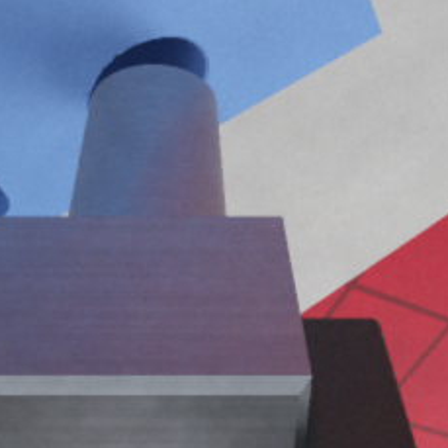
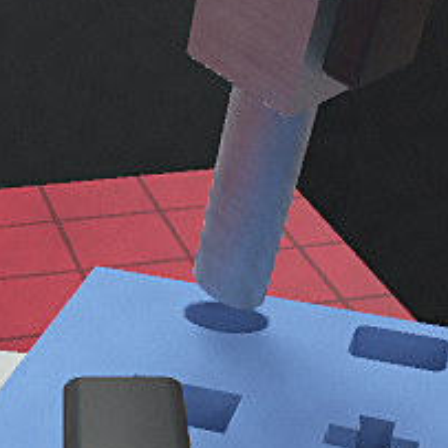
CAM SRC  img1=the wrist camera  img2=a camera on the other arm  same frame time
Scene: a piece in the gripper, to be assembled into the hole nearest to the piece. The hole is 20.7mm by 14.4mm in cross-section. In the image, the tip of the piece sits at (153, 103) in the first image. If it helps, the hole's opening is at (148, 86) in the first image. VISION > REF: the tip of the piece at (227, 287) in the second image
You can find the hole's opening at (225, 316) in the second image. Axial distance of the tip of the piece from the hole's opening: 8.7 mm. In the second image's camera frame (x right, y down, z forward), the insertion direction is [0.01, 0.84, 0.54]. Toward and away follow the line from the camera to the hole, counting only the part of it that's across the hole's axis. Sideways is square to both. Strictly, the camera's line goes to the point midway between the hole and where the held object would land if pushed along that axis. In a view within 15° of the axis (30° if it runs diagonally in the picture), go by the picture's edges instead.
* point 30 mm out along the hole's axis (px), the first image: (191, 180)
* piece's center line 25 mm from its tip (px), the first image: (149, 176)
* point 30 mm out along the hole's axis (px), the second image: (234, 202)
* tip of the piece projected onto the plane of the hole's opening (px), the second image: (225, 319)
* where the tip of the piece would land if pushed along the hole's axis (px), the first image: (142, 79)
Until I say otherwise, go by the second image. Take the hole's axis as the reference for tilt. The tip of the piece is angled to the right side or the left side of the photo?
It is angled to the left side.
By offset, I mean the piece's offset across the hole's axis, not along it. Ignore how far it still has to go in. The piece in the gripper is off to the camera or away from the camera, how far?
To the camera, 2 mm.
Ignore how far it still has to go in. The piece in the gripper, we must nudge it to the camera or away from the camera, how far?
Away from the camera, 2 mm.
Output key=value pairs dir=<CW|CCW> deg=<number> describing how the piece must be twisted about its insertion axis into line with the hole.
dir=CCW deg=27.0
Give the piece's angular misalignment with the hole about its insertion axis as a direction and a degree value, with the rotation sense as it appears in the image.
clockwise 27.0 deg
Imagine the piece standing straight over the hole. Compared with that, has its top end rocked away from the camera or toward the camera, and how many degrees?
Toward the camera, 11.9 degrees.
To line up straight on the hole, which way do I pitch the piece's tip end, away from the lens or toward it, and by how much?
Toward the lens, 11.9°
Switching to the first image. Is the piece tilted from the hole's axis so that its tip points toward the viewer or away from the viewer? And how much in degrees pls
9.1° away
